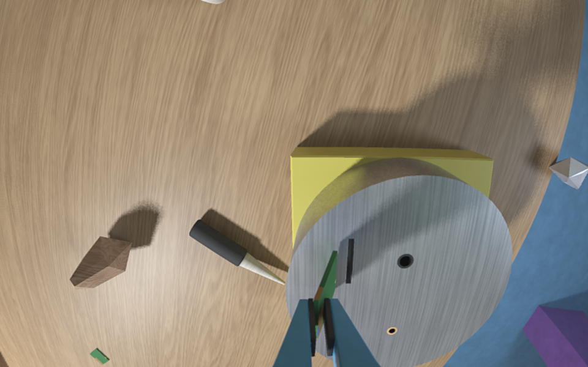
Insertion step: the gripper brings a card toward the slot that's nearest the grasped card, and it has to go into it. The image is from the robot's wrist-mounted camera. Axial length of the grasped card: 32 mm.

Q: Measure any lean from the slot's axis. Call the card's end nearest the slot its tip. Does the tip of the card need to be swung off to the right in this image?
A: No.
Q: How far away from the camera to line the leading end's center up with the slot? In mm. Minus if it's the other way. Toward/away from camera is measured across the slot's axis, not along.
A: -2.6
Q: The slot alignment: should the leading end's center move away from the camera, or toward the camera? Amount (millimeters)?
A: toward, 2.6 mm
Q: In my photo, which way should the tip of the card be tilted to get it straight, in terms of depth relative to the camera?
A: Away from the camera
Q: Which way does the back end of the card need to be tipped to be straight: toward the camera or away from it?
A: The back end needs to be tipped toward the camera.
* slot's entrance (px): (350, 262)
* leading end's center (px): (334, 270)
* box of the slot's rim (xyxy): [345, 239, 354, 283]
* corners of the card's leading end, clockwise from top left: (333, 250), (337, 250), (335, 289), (331, 288)
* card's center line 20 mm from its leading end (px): (323, 299)
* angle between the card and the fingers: 20 deg
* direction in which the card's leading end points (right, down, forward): [0.33, -0.38, 0.87]
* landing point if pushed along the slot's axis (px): (334, 268)
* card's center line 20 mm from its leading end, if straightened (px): (335, 296)
